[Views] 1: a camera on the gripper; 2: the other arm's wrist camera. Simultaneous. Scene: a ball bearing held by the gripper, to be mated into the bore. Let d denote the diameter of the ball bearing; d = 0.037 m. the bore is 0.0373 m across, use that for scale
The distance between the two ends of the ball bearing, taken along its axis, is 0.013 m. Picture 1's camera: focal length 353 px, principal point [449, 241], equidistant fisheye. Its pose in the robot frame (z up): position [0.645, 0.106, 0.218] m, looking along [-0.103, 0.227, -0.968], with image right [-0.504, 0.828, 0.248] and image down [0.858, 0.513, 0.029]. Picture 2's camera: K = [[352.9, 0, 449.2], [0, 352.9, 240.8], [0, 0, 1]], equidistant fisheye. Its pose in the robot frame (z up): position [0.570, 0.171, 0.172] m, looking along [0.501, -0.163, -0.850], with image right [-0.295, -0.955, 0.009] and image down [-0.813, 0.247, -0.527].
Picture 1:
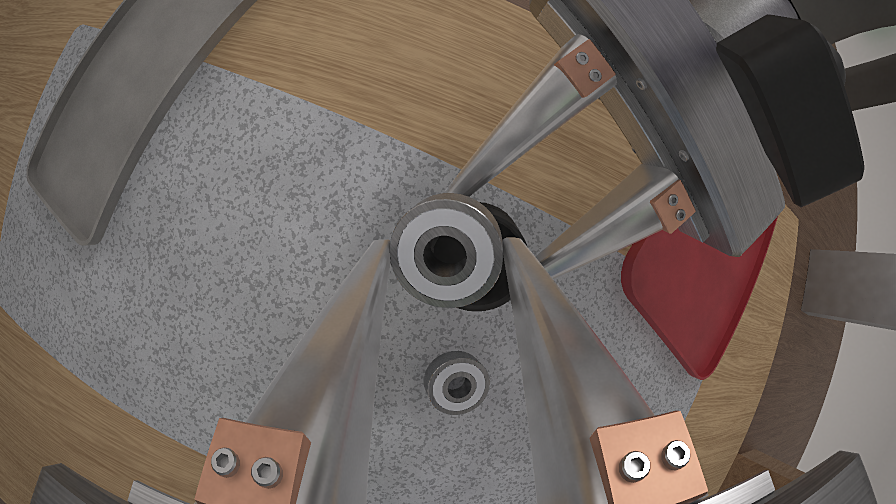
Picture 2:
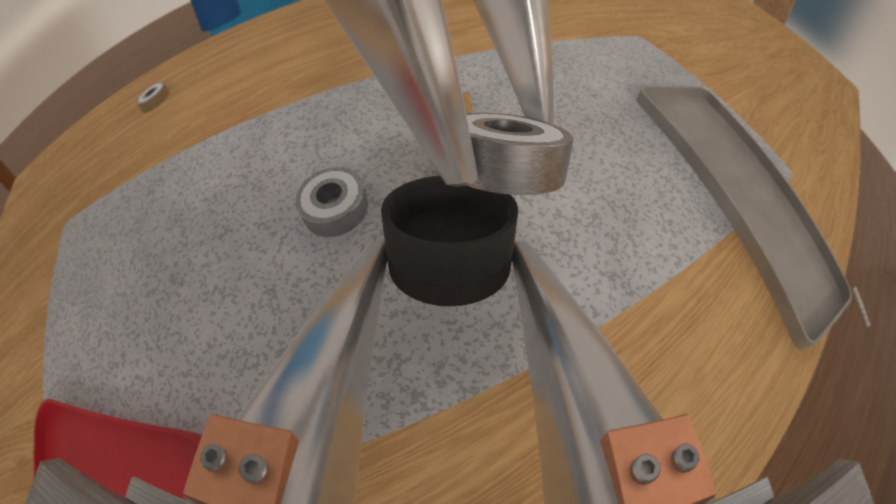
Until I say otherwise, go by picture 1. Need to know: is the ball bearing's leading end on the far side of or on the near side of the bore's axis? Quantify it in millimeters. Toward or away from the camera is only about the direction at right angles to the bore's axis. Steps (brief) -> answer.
Picture 1: leading end at [449, 244], bore at [477, 264]
Picture 2: leading end at [503, 168], bore at [449, 204]
Let g be the gap along the axis, d the offset away from picture 1's camera, and s the offset to the right in picture 1
s ≈ -10.3 mm
In picture 1 it looks -7.9 mm out along the axis: 0.35 g + 0.93 d + 0.1 s = -7.9
In picture 2 it looks 10.6 mm out along the axis: 0.86 g + 0.31 d - 0.39 s = 10.6
Solving: g = 11.9 mm, d = -11.9 mm
=> Near side, 11.9 mm
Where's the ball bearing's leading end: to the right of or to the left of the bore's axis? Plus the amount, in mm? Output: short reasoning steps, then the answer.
Leading end at [449, 244], bore at [477, 264]
Gap along the axis ≈ 11.9 mm
Pushed straight in, it lands at [451, 235]
Its miss has a component of 26.4 px left
Scale that way ≈ 2.57 px/mm
Offset = 26.4 / 2.57 = 10.3 mm
=> Left, 10.3 mm
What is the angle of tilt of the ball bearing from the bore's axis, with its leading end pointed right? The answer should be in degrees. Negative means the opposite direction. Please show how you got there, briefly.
Leading end at [449, 244]
10 mm back along its center line: [446, 253]
If it were straight, that would be at [448, 253]
The difference has a component of 2.7 px left
At about 3.07 px/mm, that's 2.7 / 3.07 = 0.9 mm
Its back end leans asin(0.9 / 10) = 5° that way, so its leading end points right
=> +5
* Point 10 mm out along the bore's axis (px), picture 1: [478, 273]
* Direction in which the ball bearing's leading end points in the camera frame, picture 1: [0.13, -0.28, 0.95]
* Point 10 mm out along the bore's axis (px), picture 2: [449, 174]
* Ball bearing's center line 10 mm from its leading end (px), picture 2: [507, 135]
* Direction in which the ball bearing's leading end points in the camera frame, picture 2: [-0.05, 0.85, 0.53]
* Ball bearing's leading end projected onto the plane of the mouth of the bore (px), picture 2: [500, 203]
